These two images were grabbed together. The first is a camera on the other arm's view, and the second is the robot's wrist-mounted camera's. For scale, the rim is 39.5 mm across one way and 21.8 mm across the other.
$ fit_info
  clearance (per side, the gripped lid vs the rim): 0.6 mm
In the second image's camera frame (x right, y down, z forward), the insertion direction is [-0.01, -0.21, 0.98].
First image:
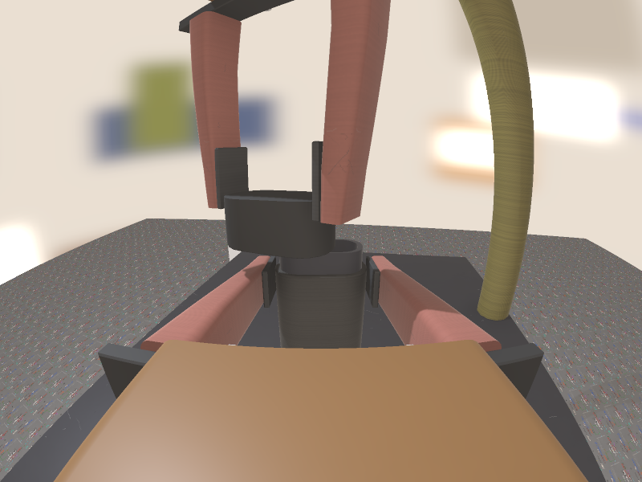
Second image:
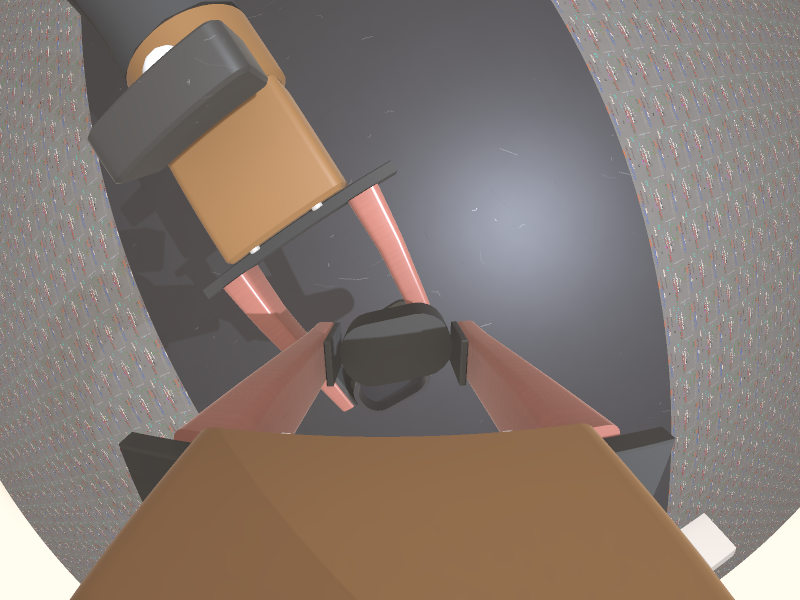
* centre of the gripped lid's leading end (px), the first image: (279,244)
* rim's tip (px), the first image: (321,245)
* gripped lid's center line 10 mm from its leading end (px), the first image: (278,219)
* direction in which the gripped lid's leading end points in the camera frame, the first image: [0.00, 0.96, 0.29]
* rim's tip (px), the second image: (391,385)
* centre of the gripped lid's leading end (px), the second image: (395,335)
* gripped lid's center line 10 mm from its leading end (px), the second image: (395,343)
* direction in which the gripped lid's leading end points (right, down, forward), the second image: [-0.01, -0.21, 0.98]
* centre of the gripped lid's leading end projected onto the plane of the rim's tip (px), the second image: (395,330)
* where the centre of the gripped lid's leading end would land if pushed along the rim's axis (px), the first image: (280,262)
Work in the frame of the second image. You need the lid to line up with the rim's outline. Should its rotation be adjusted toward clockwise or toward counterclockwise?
It should be adjusted toward counterclockwise.
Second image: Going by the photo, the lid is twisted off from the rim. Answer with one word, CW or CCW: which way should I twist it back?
CCW
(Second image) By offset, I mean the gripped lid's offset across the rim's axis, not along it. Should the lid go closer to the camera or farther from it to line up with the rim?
Farther
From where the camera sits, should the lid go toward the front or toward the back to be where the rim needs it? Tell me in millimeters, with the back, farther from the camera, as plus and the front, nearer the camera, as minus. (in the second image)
+27.9 mm
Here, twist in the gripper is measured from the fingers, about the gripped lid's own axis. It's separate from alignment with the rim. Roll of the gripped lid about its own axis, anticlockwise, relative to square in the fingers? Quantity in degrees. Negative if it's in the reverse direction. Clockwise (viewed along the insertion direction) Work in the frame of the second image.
12
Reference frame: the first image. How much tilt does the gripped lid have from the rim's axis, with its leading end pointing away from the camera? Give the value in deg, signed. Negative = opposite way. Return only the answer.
0
